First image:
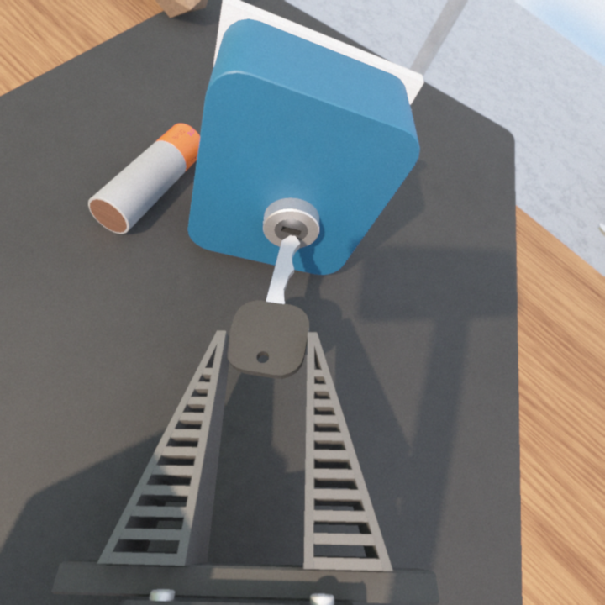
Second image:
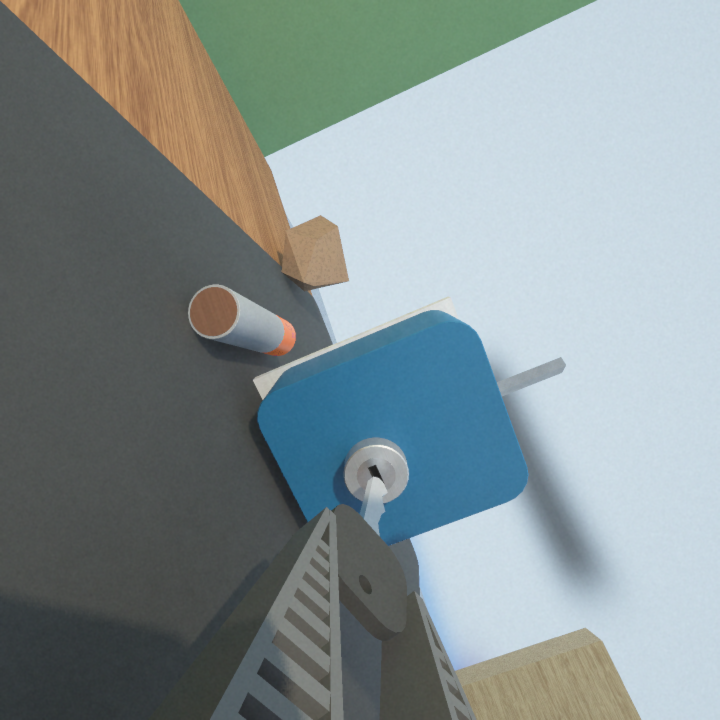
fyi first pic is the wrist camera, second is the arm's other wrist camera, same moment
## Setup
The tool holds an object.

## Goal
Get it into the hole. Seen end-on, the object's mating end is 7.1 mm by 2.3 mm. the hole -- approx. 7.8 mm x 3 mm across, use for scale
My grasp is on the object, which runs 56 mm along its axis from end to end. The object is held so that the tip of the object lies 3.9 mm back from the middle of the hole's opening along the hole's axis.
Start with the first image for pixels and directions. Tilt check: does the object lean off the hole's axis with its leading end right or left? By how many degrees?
right, 9°
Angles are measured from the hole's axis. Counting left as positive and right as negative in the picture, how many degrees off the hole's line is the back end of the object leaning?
9°
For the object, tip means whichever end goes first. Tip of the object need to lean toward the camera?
No
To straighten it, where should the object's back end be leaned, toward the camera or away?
It should be leaned toward the camera.
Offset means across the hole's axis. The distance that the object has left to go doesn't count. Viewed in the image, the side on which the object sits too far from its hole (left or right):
Right
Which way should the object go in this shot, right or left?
It should go left.
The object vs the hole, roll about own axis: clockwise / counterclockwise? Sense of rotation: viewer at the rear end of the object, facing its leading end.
counterclockwise
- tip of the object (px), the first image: (292, 238)
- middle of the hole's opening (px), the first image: (291, 230)
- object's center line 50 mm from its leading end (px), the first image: (263, 357)
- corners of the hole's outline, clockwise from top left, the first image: (282, 225), (301, 230), (299, 235), (280, 231)
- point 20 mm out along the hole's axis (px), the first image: (289, 271)
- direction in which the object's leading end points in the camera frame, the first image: [0.17, -0.85, 0.50]
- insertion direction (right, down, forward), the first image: [0.02, -0.84, 0.54]
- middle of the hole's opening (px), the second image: (376, 475)
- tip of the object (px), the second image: (378, 482)
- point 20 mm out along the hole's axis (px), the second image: (378, 510)
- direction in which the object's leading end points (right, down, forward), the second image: [0.12, -0.13, 0.98]
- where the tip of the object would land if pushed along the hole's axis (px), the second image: (378, 476)
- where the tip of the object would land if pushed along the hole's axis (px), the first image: (293, 230)
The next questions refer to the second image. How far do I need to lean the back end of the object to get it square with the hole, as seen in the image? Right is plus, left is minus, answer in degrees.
7°
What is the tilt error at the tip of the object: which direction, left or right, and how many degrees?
Right, 7°
